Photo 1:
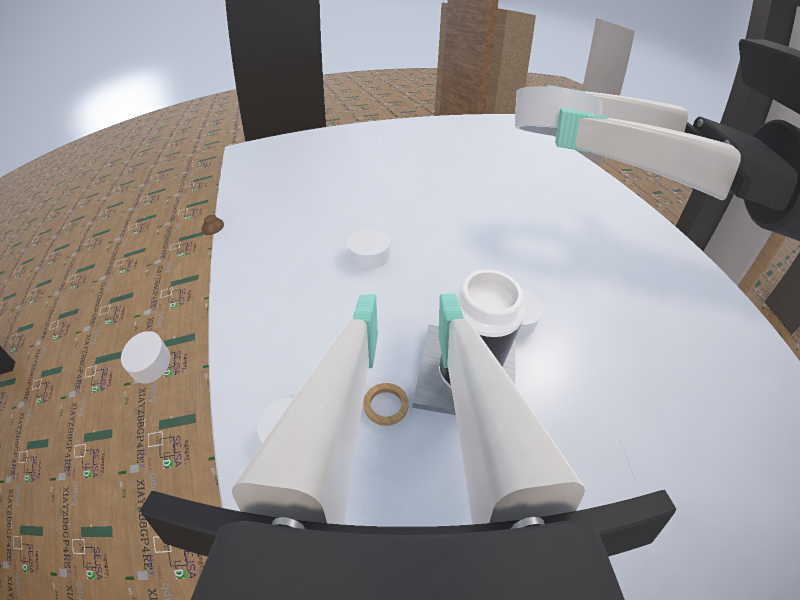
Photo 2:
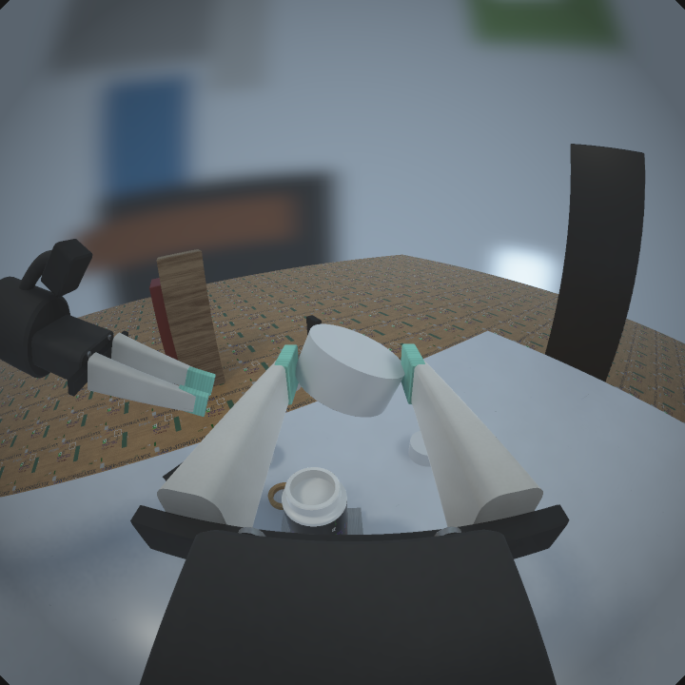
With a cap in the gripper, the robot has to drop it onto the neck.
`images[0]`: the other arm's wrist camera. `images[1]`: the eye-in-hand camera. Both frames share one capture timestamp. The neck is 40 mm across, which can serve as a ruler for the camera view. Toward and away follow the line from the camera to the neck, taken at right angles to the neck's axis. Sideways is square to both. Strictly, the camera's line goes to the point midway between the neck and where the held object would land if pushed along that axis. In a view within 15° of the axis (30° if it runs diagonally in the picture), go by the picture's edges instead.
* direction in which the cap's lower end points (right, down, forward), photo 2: [-0.39, 0.86, 0.33]
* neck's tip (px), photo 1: [493, 290]
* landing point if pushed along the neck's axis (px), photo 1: [518, 271]
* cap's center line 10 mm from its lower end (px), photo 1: [558, 114]
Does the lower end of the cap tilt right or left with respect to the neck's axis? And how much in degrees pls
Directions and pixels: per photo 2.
24 deg left
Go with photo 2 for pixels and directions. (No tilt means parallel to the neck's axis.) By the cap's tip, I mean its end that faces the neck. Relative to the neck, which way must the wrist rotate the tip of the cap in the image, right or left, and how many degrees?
Right, 24 degrees
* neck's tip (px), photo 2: [312, 486]
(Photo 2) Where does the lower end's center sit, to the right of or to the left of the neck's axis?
right
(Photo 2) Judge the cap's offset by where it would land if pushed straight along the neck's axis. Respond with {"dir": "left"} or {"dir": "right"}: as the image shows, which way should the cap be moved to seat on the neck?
{"dir": "left"}
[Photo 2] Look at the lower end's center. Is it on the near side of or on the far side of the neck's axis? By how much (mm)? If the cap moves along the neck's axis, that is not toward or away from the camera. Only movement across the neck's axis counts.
18.7 mm to the near side
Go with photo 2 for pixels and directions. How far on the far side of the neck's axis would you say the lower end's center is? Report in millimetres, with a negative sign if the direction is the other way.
-18.7
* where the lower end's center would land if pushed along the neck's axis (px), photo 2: [344, 505]
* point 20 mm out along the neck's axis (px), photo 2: [309, 469]
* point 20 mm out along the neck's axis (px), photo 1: [500, 266]
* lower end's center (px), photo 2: [341, 385]
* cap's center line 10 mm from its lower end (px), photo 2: [350, 367]
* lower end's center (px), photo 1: [557, 132]
